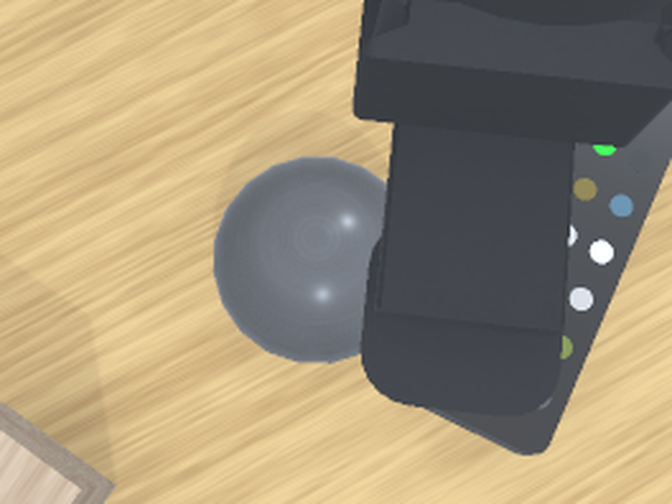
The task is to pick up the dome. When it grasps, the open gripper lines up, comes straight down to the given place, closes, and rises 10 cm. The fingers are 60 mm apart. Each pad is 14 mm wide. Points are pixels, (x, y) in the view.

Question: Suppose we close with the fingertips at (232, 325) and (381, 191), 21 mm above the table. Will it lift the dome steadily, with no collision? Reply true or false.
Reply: false
